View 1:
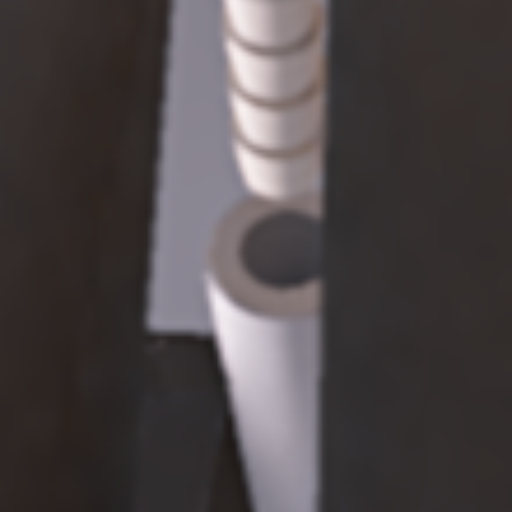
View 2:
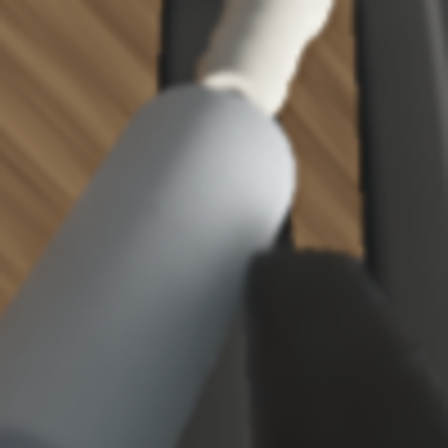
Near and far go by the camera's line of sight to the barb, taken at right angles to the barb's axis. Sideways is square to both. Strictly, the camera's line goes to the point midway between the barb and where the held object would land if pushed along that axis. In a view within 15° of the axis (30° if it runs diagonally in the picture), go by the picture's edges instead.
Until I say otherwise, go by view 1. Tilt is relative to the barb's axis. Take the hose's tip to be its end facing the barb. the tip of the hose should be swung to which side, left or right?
right
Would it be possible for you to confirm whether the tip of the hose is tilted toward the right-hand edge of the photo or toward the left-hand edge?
It is tilted toward the left-hand edge.
